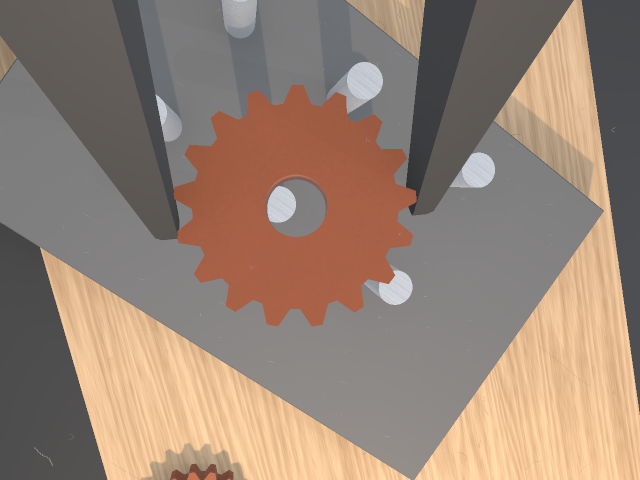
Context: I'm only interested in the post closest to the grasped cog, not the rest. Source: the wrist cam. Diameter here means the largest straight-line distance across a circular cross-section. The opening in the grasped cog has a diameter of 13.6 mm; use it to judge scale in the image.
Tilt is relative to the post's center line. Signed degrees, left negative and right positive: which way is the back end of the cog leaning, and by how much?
-6°

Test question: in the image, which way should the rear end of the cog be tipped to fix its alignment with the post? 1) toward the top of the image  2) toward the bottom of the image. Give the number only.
2

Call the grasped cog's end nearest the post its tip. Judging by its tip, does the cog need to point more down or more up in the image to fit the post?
up

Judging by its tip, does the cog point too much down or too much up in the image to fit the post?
down

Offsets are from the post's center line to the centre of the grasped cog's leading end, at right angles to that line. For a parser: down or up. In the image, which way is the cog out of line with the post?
up

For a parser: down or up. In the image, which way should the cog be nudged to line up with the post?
down
